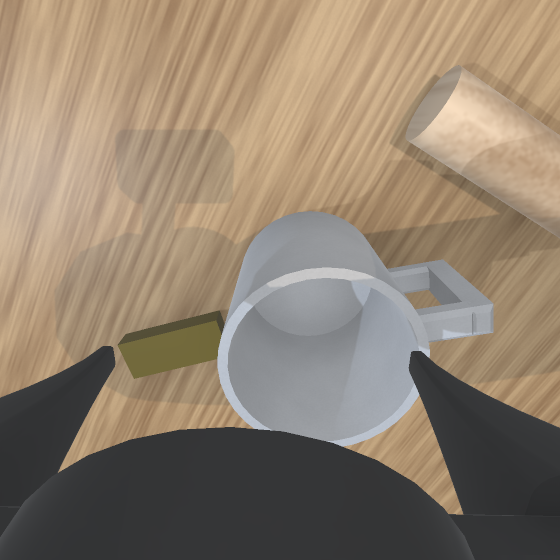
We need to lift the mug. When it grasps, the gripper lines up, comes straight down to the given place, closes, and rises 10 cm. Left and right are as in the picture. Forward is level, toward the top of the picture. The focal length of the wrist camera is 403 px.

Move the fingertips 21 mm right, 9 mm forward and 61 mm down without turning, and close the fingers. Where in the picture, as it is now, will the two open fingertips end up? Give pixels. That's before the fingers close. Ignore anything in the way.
(227, 249) and (420, 251)

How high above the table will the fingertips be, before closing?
55 mm

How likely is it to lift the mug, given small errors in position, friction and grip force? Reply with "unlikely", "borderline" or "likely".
unlikely

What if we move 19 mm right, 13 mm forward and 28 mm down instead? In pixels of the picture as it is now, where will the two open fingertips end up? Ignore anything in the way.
(208, 266) and (452, 270)

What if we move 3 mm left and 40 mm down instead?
(152, 291) and (367, 294)

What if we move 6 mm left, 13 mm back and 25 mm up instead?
(44, 477) and (406, 483)
